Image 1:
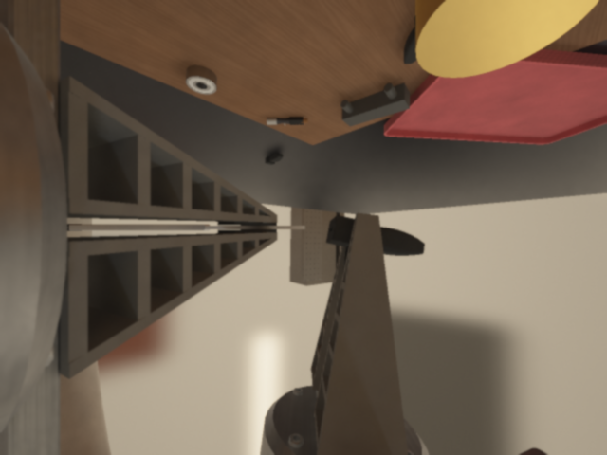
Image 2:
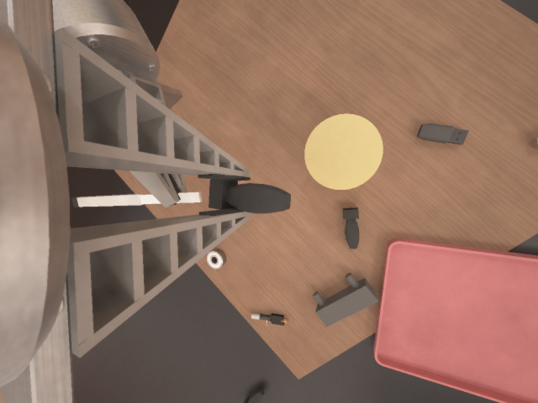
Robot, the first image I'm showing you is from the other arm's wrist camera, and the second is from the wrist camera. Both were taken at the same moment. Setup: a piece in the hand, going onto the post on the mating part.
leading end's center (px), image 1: (331, 229)
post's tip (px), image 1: (305, 227)
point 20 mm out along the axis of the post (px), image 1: (347, 227)
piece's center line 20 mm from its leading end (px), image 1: (371, 238)
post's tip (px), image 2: (200, 197)
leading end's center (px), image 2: (216, 193)
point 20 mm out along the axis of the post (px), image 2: (230, 195)
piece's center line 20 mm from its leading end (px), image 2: (245, 196)
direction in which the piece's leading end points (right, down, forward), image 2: [-0.85, -0.10, 0.52]
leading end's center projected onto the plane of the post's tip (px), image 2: (198, 194)
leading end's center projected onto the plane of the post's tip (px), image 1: (305, 229)
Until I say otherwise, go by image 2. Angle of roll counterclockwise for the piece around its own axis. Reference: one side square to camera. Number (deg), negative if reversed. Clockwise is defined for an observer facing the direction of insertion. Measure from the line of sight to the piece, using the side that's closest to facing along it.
+5
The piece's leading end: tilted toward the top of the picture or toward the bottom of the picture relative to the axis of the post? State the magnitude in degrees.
7 degrees up
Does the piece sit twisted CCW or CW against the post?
It sits twisted 9° CW.
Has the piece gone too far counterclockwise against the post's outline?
No
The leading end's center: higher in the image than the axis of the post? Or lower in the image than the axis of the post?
higher
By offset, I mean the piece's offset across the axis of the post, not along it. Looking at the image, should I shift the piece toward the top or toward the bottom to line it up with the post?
Shift it toward the bottom of the image.
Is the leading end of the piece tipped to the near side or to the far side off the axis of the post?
far side
